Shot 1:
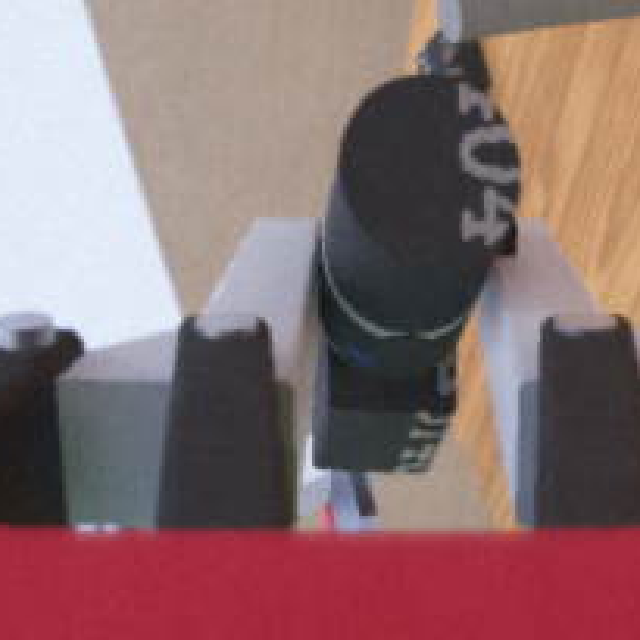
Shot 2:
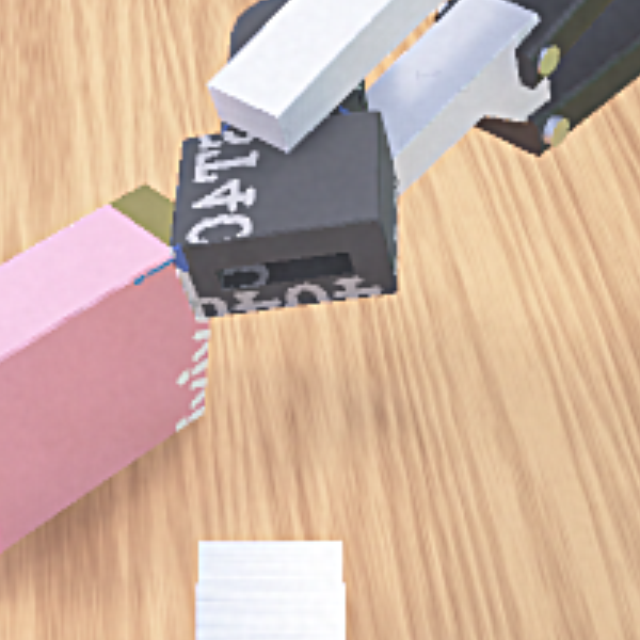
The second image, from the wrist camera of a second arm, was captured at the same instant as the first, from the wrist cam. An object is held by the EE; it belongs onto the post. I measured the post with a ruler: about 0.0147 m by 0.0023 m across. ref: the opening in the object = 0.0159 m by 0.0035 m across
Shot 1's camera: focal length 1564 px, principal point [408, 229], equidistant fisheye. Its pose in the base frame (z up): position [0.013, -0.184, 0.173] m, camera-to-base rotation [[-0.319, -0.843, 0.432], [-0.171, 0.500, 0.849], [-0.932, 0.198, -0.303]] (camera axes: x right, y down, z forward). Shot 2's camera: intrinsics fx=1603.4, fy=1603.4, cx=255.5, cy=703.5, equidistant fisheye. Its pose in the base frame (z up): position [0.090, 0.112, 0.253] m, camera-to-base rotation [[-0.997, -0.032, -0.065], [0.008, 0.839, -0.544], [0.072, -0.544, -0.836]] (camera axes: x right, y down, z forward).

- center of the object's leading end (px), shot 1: [370, 365]
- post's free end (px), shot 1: [355, 465]
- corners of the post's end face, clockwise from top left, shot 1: [334, 417], [351, 414], [377, 514], [360, 518]
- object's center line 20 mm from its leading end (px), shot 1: [392, 292]
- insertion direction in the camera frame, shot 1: [-0.07, 0.47, 0.88]
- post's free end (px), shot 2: [270, 548]
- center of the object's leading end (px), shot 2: [284, 271]
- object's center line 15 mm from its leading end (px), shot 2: [289, 186]
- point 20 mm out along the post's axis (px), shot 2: [269, 395]
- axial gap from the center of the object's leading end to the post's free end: 38.3 mm
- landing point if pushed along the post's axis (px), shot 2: [288, 547]
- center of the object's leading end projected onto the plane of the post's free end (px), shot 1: [358, 478]

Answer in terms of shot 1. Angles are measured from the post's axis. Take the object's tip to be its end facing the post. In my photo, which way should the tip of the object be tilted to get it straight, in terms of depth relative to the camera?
Toward the camera

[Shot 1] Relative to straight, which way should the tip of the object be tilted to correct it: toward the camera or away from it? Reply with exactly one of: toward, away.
toward

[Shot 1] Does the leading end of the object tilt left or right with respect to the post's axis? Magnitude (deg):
4 degrees left

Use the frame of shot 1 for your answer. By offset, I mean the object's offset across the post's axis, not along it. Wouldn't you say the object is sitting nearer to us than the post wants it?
Yes

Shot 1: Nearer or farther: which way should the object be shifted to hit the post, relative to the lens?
Farther

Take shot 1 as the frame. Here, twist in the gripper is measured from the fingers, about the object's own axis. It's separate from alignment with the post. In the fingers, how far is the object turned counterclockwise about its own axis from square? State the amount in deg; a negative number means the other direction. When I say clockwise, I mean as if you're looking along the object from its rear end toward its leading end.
0

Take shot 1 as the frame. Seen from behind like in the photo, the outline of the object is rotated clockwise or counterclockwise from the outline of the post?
clockwise

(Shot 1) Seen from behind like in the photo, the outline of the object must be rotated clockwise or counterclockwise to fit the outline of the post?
counterclockwise
